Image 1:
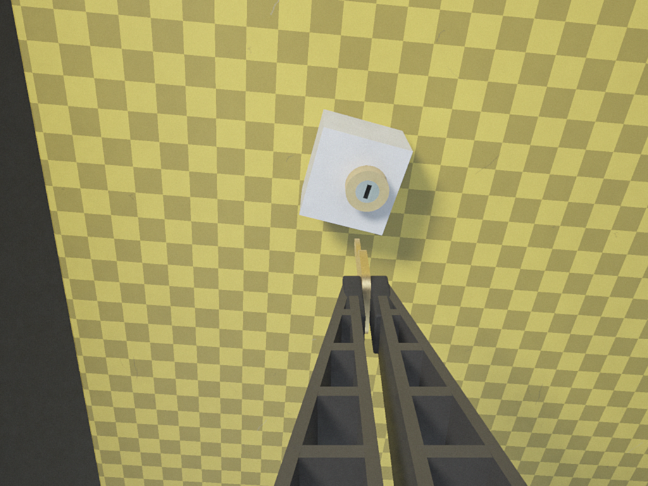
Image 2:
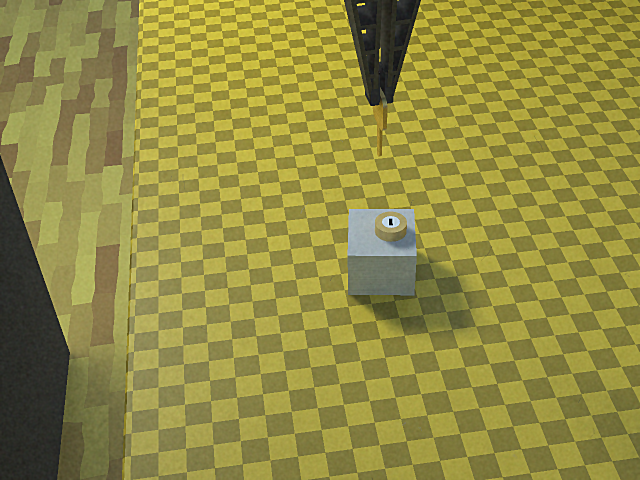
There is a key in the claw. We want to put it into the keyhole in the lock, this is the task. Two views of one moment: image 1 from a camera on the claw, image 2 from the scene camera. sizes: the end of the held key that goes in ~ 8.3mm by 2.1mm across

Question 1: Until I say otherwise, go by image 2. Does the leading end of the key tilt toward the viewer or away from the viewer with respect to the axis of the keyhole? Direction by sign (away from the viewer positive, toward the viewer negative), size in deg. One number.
0.0

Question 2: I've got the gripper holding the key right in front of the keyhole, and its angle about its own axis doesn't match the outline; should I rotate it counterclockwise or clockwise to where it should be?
Rotate it 15.4° clockwise.

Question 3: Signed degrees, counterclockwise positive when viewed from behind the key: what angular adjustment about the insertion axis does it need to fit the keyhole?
-15.4

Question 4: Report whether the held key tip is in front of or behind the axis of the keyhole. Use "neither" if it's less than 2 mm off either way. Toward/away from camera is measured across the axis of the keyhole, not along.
neither
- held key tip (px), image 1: [356, 240]
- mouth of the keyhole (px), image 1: [367, 191]
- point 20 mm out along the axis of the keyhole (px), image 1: [370, 205]
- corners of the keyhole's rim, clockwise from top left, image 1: [367, 184], [372, 185], [367, 199], [362, 197]
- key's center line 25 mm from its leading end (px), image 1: [360, 267]
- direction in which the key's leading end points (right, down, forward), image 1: [0.00, -0.47, 0.88]
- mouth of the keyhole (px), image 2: [390, 221]
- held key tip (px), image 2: [379, 155]
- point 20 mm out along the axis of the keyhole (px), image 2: [391, 203]
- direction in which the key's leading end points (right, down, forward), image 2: [0.03, 0.74, 0.67]
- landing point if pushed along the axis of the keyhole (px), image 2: [377, 222]
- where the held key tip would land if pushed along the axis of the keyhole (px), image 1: [350, 188]

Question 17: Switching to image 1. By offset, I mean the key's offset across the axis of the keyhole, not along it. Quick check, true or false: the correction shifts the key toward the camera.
False

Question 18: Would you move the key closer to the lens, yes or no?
No
